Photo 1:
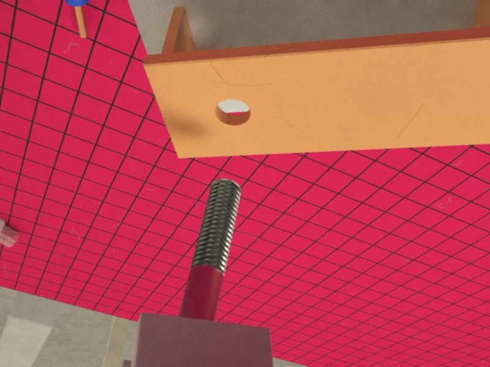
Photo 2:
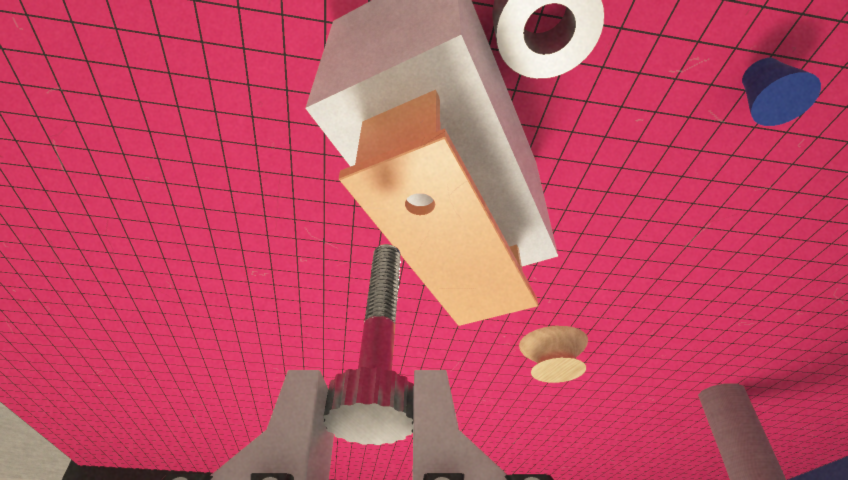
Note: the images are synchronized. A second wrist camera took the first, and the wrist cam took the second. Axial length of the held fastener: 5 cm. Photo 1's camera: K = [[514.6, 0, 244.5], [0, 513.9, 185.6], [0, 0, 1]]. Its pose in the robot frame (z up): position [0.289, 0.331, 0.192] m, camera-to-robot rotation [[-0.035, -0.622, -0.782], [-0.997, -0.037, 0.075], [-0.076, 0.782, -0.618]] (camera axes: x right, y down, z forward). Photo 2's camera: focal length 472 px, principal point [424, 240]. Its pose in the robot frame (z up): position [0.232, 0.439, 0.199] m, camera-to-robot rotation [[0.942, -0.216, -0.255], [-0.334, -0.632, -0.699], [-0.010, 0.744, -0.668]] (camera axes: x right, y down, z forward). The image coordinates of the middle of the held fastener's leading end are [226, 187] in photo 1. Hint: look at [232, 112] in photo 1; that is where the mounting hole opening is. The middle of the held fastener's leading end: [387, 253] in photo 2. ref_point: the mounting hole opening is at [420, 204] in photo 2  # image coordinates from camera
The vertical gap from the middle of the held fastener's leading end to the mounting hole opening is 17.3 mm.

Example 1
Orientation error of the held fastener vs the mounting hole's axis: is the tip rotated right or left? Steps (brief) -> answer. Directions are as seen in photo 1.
Tip at [226, 187]
30 mm back along its center line: [202, 294]
If it were straight, that would be at [212, 296]
The difference has a component of 10.8 px left
At about 4.62 px/mm, that's 10.8 / 4.62 = 2.3 mm
Its tail end leans asin(2.3 / 30) = 4° that way, so its tip points right
=> Right
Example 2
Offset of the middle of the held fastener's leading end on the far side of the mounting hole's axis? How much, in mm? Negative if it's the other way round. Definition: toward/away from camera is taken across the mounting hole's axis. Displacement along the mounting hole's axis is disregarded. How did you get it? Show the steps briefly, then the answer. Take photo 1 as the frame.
Photo 1: tip at [226, 187], mounting hole at [232, 112]
Photo 2: tip at [387, 253], mounting hole at [420, 204]
Let g be the gap along the axis, d the offset away from photo 1's camera, and s the offset to the right in photo 1
s ≈ 0.8 mm
In photo 1 it looks 18.8 mm out along the axis: 0.69 g + 0.72 d = 18.8
In photo 2 it looks -9.0 mm across the axis (right is positive): -0.98 d + 0.22 s = -9.0
Solving: g = 17.5 mm, d = 9.4 mm
=> 9.4
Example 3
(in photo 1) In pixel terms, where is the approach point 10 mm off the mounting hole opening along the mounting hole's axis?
[229, 140]
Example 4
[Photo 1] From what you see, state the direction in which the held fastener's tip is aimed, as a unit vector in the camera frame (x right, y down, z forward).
[0.15, -0.77, 0.62]
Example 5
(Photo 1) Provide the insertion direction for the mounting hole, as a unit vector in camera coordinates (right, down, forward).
[0.08, -0.78, 0.62]
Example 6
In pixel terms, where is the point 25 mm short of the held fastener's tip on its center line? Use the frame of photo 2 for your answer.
[379, 325]
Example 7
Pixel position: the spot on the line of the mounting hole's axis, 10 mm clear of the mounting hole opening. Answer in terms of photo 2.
[419, 228]
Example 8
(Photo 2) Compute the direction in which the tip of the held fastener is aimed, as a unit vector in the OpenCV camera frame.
[0.02, -0.69, 0.72]
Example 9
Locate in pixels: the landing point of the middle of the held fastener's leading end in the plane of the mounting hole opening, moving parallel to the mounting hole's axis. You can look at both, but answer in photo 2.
[390, 210]
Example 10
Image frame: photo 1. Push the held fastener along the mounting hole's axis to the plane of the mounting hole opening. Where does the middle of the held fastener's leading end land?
[232, 137]
